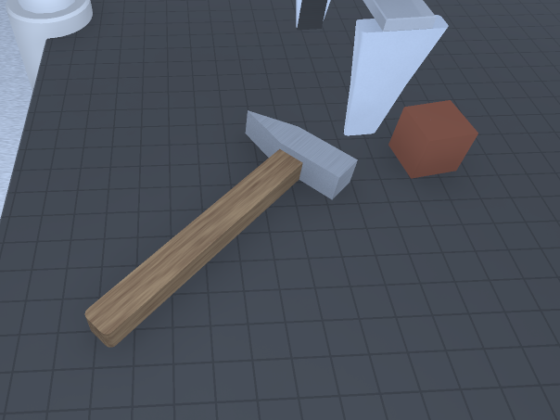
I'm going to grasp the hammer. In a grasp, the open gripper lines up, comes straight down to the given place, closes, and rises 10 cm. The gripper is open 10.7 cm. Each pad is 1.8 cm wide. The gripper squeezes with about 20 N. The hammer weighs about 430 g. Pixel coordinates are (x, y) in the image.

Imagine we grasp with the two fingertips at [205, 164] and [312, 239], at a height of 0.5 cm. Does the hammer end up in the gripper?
Yes
